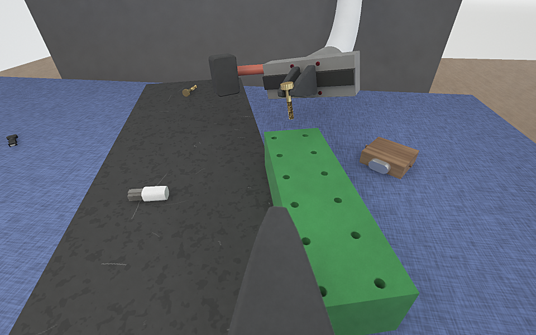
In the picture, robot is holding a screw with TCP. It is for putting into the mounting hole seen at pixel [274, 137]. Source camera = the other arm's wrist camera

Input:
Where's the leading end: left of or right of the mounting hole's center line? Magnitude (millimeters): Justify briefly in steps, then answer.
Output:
Leading end at (291, 118), mounting hole at (274, 137)
Gap along the axis ≈ 10.9 mm
Pushed straight in, it lands at (291, 126)
Its miss has a component of 16.5 px right
Scale that way ≈ 0.87 px/mm
Offset = 16.5 / 0.87 = 19.0 mm
Answer: right, 19.0 mm

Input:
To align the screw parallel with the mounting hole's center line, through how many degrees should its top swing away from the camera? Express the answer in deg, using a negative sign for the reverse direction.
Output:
-7

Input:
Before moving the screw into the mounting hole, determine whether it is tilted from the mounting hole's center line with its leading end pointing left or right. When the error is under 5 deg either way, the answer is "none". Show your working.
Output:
Leading end at (291, 118)
30 mm back along its center line: (288, 93)
If it were straight, that would be at (292, 93)
The difference has a component of 4.5 px left
At about 0.9 px/mm, that's 4.5 / 0.9 = 5.0 mm
Its top leans asin(5.0 / 30) = 10° that way, so its leading end points right
Answer: right
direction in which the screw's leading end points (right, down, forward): [0.17, 0.86, 0.48]
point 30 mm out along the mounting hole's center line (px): (274, 112)
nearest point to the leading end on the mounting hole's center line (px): (274, 129)
